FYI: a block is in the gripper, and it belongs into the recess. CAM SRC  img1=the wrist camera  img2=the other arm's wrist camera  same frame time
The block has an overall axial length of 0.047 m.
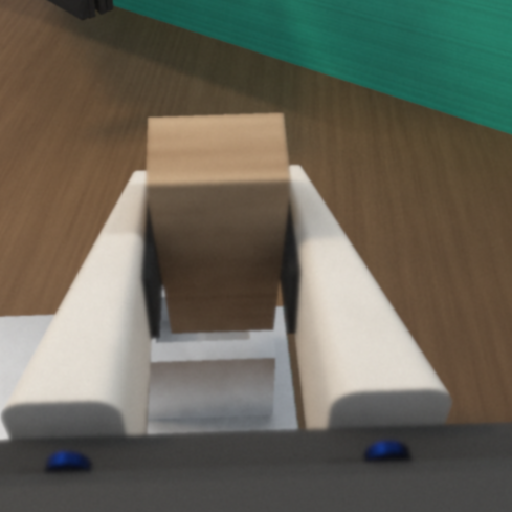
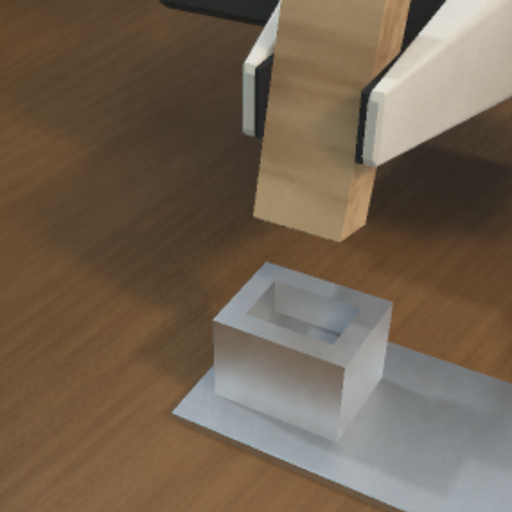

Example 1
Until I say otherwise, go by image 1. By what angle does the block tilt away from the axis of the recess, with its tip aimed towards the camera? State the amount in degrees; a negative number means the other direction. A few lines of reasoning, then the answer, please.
If it were straight, the block would be seen about 42° from end-on
It's seen about 28° from end-on
Its rear end leans 42 - 28 = 14° towards the camera, so its tip points away from the camera
So: -14

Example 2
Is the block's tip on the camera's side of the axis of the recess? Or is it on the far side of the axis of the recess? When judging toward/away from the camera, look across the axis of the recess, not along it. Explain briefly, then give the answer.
Image 1: tip at [221, 303], recess at [202, 317]
Image 2: tip at [309, 221], recess at [303, 311]
Let g be the gap along the axis, d the offset away from image 1's camera, and s the offset to the right in image 1
s ≈ 4.1 mm
In image 1 it looks 2.5 mm out along the axis: 0.65 g + 0.76 d - 0.02 s = 2.5
In image 2 it looks 18.5 mm out along the axis: 0.78 g - 0.57 d + 0.25 s = 18.5
Solving: g = 15.3 mm, d = -9.7 mm
So: Camera's side

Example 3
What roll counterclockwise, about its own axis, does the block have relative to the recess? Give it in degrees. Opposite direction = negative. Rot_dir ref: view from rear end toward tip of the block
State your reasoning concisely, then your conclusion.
Across its tip, its midline runs from [171, 305] to [271, 301]
Matched to the recess, that would run from [171, 305] to [271, 301]
So it's rolled about 0°
So: 0
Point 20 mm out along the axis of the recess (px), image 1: [198, 253]
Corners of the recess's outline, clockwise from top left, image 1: [158, 296], [247, 293], [250, 339], [155, 342]
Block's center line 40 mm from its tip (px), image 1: [217, 178]
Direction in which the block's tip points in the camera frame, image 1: [0.02, 0.55, 0.83]
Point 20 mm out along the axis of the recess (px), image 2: [307, 231]
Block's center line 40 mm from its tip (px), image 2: [343, 12]
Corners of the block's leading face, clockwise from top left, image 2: [253, 217], [280, 201], [364, 225], [340, 243]
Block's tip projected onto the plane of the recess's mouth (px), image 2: [305, 280]
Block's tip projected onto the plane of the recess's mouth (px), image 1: [223, 351]
